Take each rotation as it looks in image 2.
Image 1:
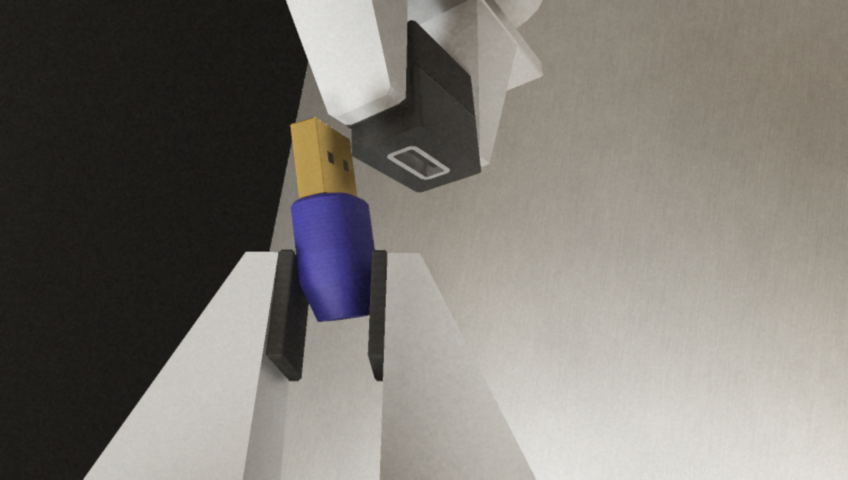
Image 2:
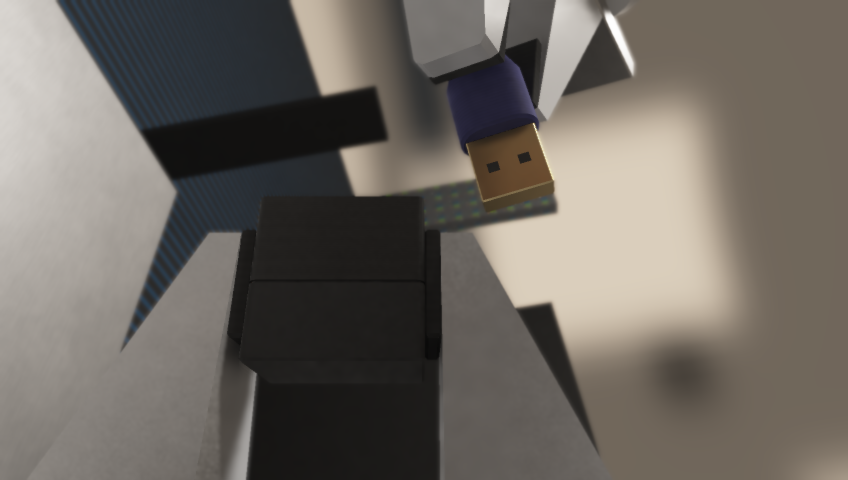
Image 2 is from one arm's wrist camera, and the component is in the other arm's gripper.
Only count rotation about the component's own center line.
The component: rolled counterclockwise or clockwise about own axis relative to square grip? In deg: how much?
clockwise, 19 degrees
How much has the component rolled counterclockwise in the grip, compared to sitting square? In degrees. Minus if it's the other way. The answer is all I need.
-19
